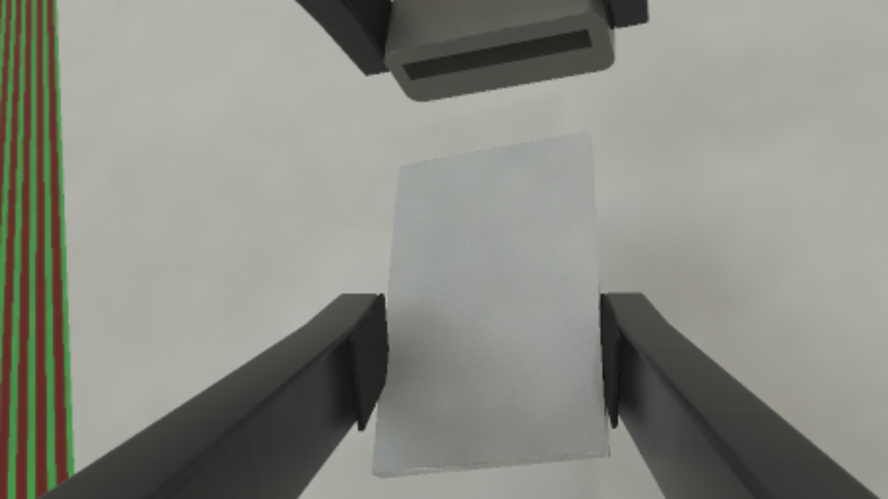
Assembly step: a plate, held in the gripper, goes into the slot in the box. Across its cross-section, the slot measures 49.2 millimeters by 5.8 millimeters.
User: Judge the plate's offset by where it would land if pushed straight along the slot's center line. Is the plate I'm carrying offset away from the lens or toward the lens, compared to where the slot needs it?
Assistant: It's offset away from the lens.

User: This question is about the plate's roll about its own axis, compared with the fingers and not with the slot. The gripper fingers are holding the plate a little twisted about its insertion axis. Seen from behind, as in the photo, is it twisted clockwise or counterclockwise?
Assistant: Counterclockwise

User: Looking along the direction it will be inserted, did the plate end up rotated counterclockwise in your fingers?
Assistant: Yes

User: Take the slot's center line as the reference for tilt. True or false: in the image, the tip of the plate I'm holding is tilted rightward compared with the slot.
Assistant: False

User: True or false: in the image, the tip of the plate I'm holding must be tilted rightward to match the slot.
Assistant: True

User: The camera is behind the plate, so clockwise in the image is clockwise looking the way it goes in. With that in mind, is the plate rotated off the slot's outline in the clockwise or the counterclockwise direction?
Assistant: It's rotated off in the clockwise direction.

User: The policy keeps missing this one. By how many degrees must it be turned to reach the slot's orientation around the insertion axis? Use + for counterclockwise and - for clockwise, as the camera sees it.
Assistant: 2°

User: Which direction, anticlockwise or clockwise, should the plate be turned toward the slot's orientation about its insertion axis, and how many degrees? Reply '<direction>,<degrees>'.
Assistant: anticlockwise,2

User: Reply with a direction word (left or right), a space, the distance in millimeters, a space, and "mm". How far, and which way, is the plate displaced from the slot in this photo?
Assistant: right 1.4 mm

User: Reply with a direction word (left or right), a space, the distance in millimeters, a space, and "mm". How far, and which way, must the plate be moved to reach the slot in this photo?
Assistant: left 1.4 mm

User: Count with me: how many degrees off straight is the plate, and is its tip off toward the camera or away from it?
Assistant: 4 degrees, away from the camera.

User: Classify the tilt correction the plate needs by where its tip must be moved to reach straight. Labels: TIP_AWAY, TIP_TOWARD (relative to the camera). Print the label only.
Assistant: TIP_TOWARD

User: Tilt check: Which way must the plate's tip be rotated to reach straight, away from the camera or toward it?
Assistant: The tip must be rotated 4° toward the camera.
